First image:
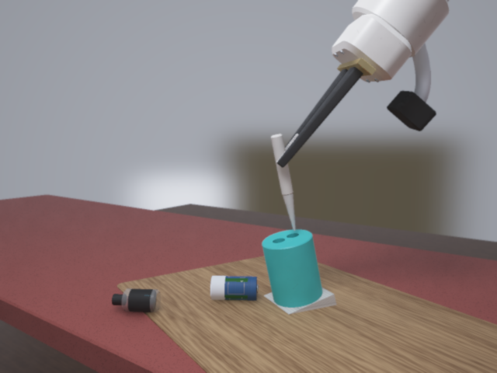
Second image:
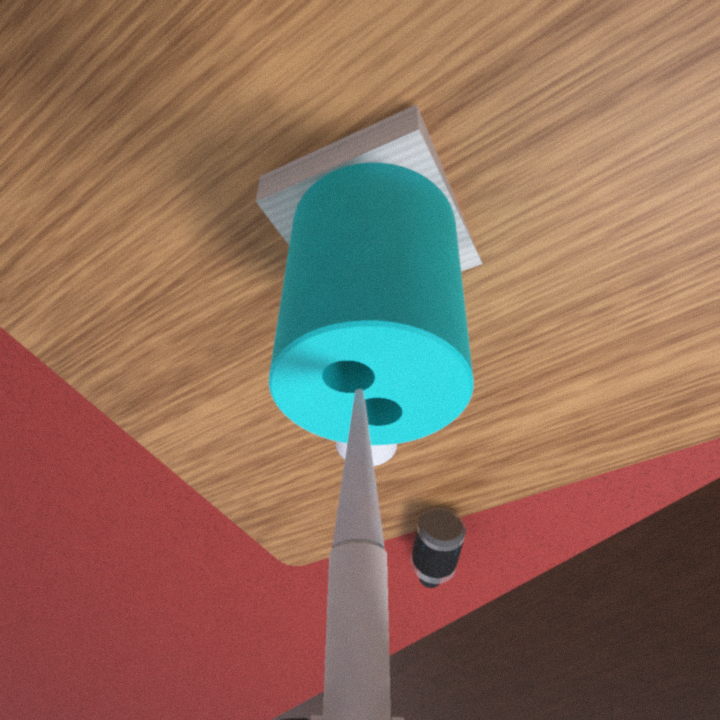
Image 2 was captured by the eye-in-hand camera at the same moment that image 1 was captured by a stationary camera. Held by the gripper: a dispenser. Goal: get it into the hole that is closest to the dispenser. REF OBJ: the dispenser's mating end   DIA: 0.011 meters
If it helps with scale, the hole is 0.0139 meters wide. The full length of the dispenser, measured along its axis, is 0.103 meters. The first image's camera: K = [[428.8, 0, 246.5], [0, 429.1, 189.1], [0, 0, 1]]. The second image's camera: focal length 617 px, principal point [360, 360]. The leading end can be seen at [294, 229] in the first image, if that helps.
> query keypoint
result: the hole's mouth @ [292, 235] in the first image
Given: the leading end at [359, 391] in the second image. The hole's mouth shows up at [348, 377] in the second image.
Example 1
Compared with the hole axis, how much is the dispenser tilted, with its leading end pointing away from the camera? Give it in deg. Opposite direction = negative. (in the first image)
1
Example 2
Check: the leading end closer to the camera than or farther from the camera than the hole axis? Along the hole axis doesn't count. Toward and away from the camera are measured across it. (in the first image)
closer
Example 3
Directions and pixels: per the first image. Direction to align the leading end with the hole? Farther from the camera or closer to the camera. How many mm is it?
farther, 3 mm
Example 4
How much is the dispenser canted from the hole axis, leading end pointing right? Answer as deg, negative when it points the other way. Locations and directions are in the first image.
0
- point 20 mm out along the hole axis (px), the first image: [289, 218]
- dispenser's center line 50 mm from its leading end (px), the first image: [286, 185]
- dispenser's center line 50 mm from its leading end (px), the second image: [357, 595]
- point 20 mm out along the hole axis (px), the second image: [345, 443]
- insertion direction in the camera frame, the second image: [0.03, -0.77, 0.64]
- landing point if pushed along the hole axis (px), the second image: [360, 369]
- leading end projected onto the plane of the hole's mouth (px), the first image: [295, 235]
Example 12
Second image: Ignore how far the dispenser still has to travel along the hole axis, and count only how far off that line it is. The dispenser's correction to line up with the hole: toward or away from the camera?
Away
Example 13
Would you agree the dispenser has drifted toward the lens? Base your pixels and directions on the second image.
Yes
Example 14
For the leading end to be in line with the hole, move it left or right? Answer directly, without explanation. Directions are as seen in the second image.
left
